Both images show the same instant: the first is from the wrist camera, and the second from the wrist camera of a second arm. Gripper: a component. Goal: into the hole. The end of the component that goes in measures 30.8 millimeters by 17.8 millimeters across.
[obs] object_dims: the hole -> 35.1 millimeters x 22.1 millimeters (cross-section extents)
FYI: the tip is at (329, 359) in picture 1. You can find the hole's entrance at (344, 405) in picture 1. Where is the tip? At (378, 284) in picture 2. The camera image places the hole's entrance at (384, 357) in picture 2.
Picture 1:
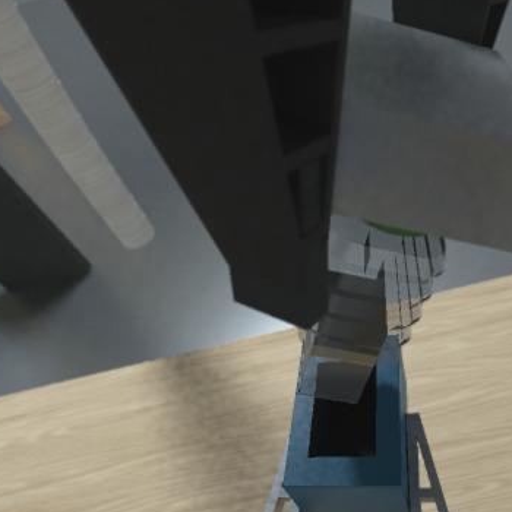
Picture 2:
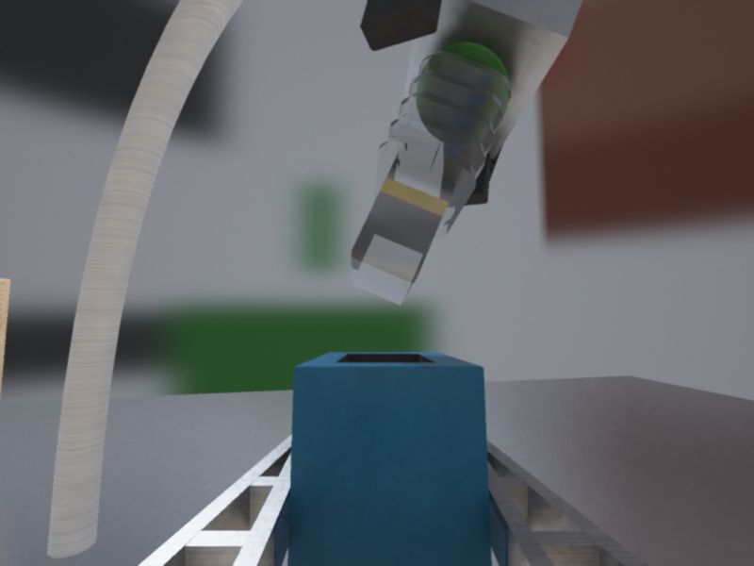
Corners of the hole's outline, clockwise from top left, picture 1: (318, 362), (376, 359), (375, 456), (307, 457)
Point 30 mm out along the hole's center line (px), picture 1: (326, 358)
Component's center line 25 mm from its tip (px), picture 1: (348, 306)
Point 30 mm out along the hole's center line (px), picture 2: (383, 246)
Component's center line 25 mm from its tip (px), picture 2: (411, 211)
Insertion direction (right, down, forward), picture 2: [0.00, 0.99, -0.15]
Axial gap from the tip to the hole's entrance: 20 mm
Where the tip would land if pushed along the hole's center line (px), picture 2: (378, 356)
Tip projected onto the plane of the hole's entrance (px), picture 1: (341, 390)

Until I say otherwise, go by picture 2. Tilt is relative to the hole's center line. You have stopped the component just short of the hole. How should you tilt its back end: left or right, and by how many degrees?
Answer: Left, 23°

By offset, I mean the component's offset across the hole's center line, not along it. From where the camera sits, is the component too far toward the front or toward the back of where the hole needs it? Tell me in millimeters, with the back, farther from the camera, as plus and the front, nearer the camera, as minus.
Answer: +6 mm

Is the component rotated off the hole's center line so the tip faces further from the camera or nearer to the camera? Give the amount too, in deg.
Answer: 8 deg nearer

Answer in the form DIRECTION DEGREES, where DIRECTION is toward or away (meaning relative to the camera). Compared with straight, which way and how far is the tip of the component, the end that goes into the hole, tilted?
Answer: toward 8

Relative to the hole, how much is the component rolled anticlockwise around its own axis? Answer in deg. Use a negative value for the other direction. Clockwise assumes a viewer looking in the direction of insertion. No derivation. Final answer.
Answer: 1

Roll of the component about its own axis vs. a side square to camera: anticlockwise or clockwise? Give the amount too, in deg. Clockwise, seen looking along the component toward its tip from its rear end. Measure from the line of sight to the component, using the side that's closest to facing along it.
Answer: 3 deg clockwise

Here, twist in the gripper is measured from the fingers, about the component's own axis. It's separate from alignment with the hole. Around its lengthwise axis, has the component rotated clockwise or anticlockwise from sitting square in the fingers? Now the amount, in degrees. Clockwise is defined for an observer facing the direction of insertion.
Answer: 29 deg anticlockwise

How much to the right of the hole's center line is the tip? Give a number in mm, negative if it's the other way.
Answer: -1

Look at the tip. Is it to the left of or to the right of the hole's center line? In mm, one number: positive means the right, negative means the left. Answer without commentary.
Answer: -1
